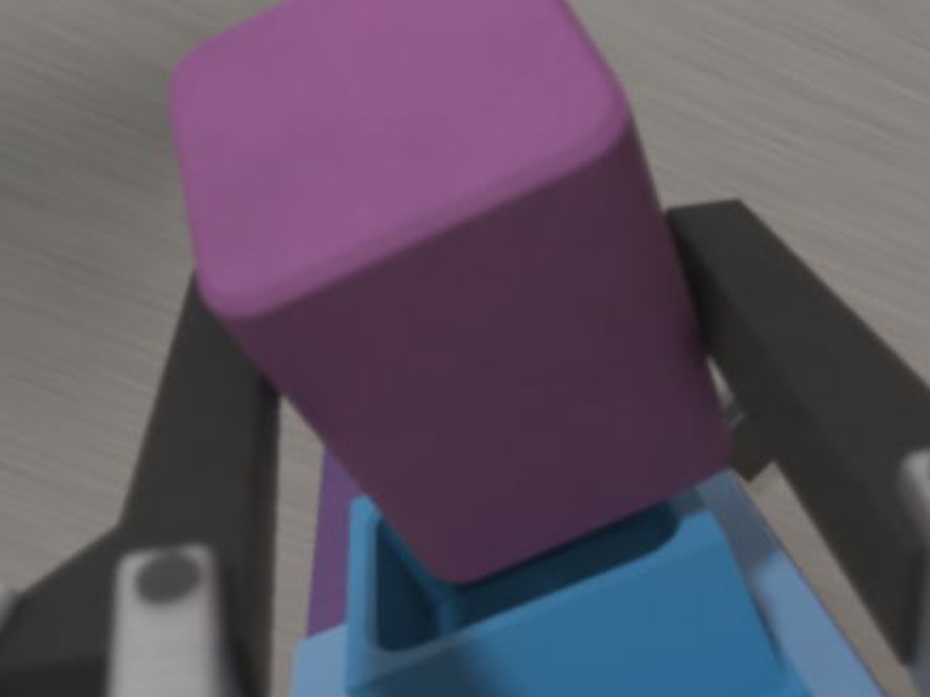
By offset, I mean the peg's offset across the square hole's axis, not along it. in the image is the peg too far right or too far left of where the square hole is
too far right

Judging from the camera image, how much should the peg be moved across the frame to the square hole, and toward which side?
9.1 mm toward the left

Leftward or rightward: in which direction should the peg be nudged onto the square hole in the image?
Leftward

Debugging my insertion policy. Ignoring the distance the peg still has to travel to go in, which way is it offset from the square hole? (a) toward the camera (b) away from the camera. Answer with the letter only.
a

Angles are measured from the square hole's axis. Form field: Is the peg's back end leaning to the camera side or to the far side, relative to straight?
The back end leans 32° to the camera side.

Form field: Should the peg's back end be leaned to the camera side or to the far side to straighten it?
The back end should be leaned 32° to the far side.

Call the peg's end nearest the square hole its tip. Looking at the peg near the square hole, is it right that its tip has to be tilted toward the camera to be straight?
Yes
